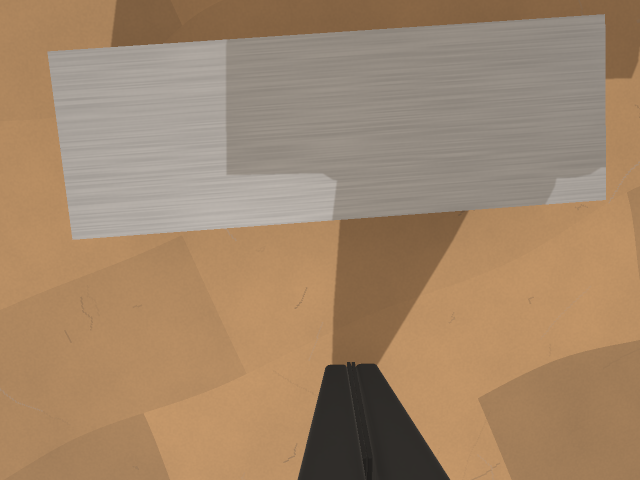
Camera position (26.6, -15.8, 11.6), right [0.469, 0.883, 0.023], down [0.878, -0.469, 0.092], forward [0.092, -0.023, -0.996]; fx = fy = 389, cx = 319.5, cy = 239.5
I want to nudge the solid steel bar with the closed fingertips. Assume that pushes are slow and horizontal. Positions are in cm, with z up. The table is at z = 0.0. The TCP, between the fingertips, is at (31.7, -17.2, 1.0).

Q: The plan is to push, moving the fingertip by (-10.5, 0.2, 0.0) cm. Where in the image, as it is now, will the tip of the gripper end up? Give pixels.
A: (169, 41)

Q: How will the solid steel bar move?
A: It slides, and turns clockwise by about 40° (seen from above).

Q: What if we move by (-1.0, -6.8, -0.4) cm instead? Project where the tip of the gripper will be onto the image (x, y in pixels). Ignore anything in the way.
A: (129, 457)

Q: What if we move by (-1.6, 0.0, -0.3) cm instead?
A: (323, 333)

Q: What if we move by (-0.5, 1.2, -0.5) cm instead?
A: (376, 346)

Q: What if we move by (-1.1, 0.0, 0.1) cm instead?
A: (332, 353)
